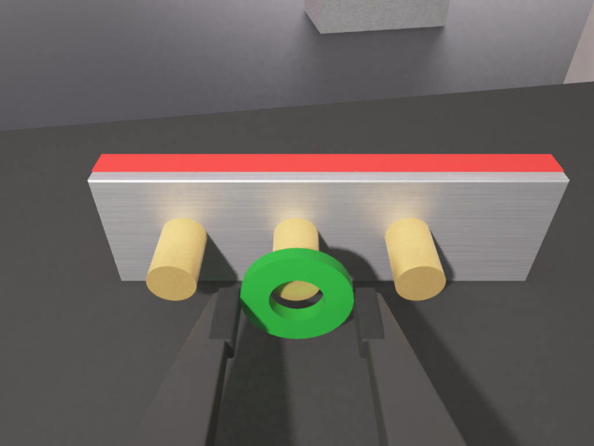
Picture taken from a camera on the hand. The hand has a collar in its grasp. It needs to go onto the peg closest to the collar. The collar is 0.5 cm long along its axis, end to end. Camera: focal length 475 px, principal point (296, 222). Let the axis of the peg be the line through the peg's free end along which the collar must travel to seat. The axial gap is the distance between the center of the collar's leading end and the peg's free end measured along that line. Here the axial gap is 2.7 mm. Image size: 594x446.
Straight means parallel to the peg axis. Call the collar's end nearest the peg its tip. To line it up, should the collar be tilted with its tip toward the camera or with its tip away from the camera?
Tilt it 3° with its tip toward the camera.
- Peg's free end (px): (295, 283)
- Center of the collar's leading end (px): (297, 289)
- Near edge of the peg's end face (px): (295, 266)
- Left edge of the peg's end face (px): (271, 283)
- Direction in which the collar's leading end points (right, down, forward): [0.01, -0.60, 0.80]
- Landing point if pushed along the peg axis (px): (297, 284)
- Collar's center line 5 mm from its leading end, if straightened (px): (297, 300)
